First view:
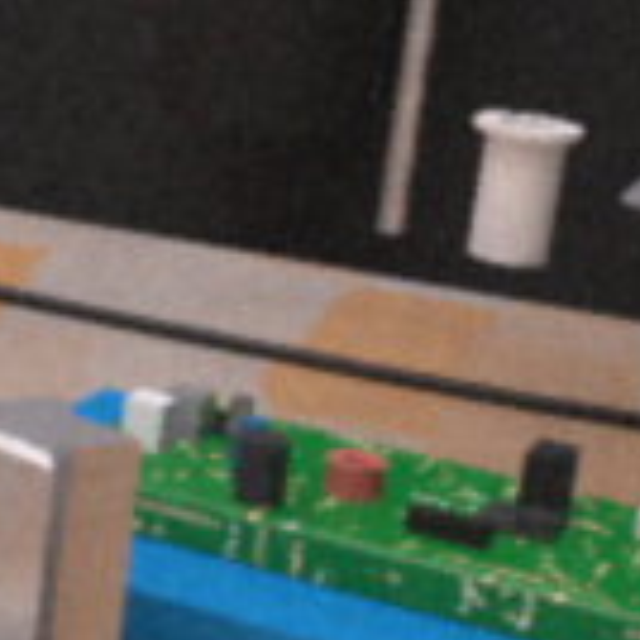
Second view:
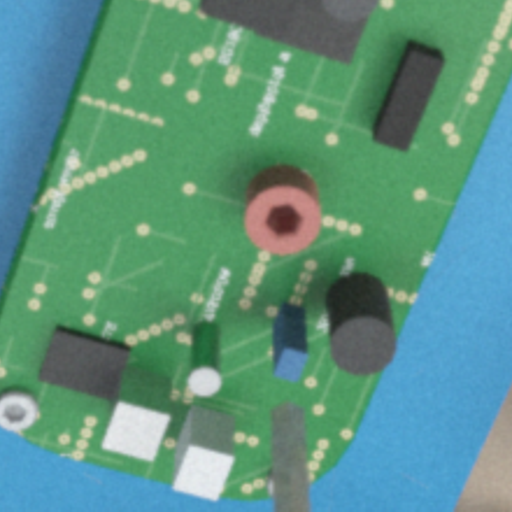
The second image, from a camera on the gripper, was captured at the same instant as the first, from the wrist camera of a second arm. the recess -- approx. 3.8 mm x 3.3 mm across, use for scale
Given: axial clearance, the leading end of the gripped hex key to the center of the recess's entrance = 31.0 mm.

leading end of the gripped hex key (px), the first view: (389, 232)
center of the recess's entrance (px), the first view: (357, 458)
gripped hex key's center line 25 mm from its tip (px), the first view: (418, 40)
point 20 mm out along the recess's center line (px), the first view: (379, 314)
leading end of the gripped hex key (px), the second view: (287, 415)
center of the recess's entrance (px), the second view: (283, 220)
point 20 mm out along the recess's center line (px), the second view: (288, 335)
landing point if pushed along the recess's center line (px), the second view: (278, 222)
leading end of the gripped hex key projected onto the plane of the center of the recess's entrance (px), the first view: (355, 457)
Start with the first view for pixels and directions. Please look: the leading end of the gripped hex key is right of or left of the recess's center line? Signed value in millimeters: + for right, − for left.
-0.2
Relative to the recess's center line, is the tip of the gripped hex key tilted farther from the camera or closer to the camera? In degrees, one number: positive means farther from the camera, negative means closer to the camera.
0
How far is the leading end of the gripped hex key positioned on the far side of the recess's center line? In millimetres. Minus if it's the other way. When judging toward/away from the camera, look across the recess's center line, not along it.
0.4
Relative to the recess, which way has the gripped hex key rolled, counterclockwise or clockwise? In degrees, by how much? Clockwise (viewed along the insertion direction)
counterclockwise, 21°
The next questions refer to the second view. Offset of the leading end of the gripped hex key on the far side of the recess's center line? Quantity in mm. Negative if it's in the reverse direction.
0.2
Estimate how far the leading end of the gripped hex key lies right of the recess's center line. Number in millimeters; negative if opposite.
-0.5
